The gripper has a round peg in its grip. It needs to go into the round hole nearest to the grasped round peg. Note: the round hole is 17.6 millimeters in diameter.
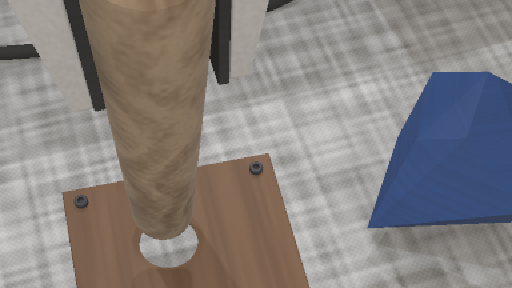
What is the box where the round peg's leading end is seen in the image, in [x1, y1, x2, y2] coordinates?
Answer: [132, 179, 192, 239]
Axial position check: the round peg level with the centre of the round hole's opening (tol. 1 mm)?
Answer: no
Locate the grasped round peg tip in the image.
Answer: x=162, y=209
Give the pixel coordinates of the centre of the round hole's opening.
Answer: x=168, y=240
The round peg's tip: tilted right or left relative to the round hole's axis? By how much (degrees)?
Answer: 2° left
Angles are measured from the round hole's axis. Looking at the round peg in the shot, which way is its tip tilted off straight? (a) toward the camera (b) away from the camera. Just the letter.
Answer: b
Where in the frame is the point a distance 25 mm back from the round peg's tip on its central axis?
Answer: x=160, y=174
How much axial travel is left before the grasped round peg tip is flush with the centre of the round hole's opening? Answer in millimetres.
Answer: 11 mm
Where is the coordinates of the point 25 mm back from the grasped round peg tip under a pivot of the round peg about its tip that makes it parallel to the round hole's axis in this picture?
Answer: x=151, y=143
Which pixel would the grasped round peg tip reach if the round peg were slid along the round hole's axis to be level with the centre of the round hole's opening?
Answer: x=166, y=232
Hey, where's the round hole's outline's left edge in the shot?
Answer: x=139, y=244
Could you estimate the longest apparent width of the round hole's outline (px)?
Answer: 59
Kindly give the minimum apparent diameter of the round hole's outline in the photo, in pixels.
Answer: 51
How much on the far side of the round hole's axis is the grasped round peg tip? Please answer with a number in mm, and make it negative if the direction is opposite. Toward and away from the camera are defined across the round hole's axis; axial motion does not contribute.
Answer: 3
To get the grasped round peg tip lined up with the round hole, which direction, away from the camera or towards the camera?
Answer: towards
